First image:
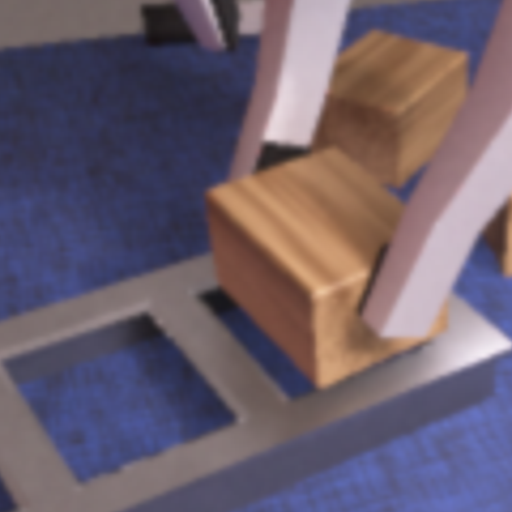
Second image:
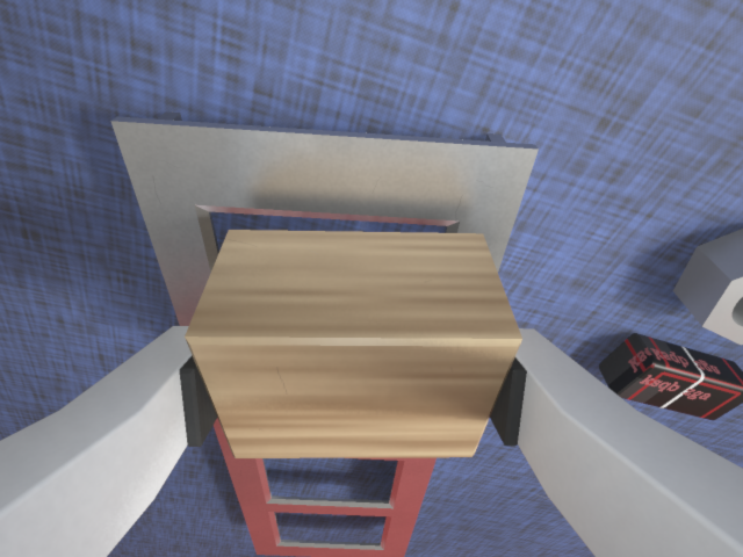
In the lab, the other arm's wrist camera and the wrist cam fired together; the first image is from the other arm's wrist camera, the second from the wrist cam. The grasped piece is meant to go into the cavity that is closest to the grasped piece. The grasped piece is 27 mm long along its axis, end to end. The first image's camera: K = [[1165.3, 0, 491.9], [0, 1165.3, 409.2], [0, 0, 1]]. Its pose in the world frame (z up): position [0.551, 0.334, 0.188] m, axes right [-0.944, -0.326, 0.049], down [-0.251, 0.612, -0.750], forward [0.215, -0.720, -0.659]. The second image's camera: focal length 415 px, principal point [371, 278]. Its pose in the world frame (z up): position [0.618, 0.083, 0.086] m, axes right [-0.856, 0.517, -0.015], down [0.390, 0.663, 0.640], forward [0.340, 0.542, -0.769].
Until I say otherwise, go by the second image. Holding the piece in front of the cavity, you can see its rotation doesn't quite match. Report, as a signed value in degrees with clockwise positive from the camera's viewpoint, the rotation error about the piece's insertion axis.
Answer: -2 degrees

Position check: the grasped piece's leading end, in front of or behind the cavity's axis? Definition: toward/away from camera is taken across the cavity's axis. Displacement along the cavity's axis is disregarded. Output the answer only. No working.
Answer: In front

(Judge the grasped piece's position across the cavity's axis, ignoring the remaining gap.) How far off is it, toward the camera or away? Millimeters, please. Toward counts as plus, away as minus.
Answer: +3.4 mm

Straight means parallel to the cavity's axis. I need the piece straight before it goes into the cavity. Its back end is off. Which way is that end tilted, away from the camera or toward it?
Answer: Away from the camera.

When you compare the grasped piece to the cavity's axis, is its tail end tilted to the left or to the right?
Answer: Right

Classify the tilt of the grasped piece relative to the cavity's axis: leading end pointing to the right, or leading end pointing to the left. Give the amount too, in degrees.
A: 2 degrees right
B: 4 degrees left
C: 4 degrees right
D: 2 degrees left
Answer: D
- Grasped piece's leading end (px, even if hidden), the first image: [330, 307]
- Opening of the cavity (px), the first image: [307, 315]
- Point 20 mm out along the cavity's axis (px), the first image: [302, 246]
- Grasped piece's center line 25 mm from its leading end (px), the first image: [324, 220]
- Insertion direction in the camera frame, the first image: [-0.05, 0.75, 0.66]
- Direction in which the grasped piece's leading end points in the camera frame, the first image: [-0.05, 0.72, 0.69]
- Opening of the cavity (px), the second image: [328, 290]
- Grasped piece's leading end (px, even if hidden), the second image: [356, 297]
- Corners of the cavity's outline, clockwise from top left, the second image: [207, 214], [448, 229], [422, 348], [234, 338]
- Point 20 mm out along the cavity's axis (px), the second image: [319, 360]
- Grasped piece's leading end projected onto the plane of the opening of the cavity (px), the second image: [357, 281]
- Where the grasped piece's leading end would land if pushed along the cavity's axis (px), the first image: [331, 324]

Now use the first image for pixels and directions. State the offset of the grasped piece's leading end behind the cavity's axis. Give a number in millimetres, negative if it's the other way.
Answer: -4.2

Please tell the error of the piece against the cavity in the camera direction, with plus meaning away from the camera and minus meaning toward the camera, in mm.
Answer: -4.2 mm

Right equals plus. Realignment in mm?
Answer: -5.6 mm
